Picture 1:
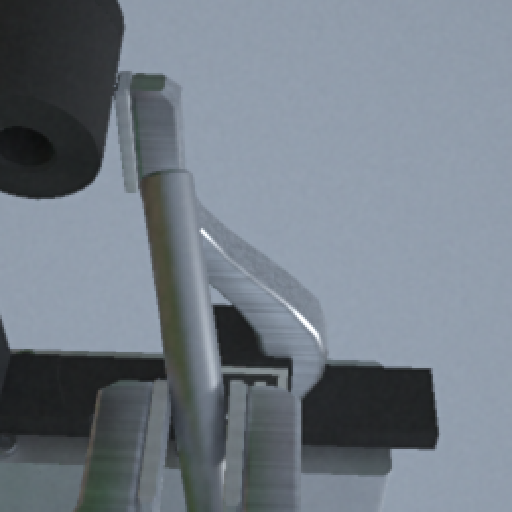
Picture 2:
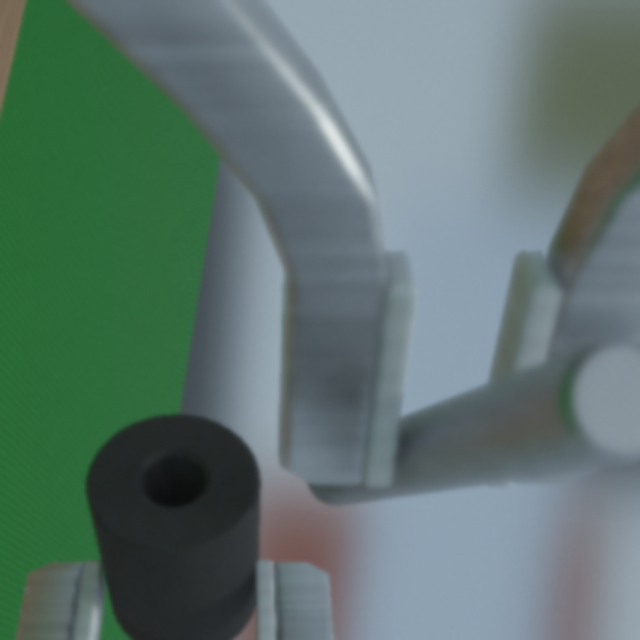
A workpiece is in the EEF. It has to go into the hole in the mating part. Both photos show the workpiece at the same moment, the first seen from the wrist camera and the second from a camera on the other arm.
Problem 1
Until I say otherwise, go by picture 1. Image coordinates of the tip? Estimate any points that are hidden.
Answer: x=165, y=174
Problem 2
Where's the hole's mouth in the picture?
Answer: x=23, y=150
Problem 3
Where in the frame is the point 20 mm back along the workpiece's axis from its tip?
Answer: x=188, y=337
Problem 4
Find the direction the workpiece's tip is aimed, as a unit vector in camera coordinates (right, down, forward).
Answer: [-0.14, -0.99, -0.01]
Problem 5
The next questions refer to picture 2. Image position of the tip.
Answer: x=334, y=475
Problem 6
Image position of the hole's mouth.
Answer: x=173, y=478
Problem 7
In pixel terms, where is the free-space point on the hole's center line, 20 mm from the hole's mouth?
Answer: x=160, y=348
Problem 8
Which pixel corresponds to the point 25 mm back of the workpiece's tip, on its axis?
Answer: x=418, y=453
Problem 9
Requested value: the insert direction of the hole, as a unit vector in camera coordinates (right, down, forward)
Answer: [0.00, 0.57, 0.82]
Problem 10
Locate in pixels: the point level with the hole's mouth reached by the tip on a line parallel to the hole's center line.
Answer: x=333, y=486
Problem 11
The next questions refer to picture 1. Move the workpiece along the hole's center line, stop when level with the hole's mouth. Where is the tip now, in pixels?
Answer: x=167, y=161
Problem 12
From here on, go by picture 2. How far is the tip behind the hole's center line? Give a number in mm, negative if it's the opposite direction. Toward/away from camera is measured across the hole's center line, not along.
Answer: -1
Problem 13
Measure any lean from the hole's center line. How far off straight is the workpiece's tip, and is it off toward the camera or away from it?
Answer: 33°, away from the camera
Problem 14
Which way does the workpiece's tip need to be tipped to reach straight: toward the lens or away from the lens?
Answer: Toward the lens, by 33°.
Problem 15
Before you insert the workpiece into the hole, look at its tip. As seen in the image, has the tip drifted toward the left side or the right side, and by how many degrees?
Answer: The left side, 11 degrees
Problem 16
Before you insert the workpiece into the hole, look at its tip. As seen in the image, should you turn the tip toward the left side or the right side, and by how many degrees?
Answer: The right side, 11 degrees
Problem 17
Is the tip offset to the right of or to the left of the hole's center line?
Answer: right
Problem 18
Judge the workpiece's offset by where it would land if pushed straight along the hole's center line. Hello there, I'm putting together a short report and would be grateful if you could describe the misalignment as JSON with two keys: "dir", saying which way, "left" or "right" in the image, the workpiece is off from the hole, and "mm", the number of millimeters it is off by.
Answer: {"dir": "right", "mm": 17}
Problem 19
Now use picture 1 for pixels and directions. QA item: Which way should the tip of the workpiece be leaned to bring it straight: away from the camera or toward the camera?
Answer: The tip should be leaned 30° away from the camera.
